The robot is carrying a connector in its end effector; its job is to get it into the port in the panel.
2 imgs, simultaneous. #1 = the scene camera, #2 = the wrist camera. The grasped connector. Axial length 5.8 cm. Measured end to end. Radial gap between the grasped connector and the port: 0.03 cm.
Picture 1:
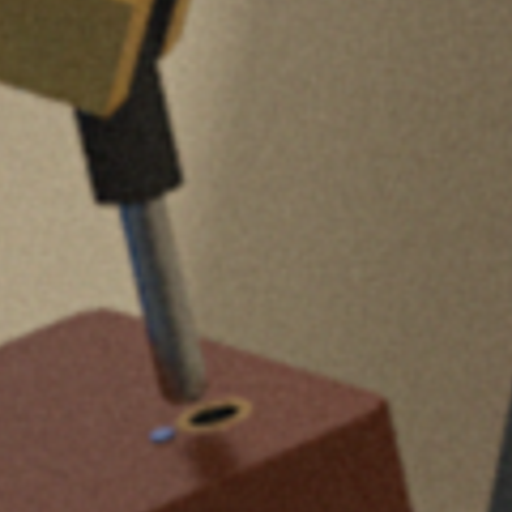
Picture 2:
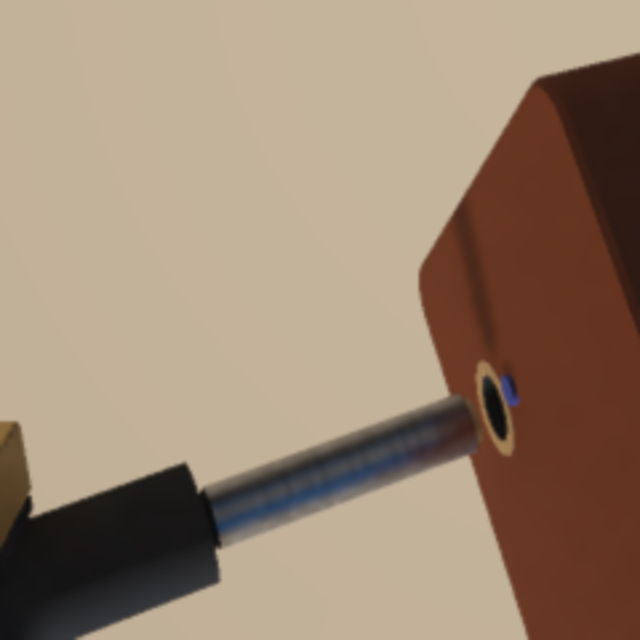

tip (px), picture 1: [186, 399]
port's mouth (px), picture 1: [214, 415]
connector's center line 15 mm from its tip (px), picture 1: [147, 227]
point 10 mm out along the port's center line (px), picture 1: [187, 304]
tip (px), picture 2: [474, 419]
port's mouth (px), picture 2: [495, 407]
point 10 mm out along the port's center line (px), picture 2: [351, 454]
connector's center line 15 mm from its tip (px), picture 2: [250, 504]
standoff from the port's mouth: 2.1 mm
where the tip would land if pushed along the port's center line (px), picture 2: [504, 410]
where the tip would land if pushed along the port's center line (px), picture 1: [192, 422]
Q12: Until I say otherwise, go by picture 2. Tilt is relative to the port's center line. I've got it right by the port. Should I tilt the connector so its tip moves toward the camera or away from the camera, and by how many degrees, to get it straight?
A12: Tip away from the camera, 2°
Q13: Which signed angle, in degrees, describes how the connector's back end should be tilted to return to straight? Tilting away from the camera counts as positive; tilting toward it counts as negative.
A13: -2°
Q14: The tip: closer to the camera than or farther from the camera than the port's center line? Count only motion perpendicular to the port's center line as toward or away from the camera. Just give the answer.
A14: closer
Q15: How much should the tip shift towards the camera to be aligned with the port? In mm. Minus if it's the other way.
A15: -1.9
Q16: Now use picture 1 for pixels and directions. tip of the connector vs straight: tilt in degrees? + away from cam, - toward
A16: -3°
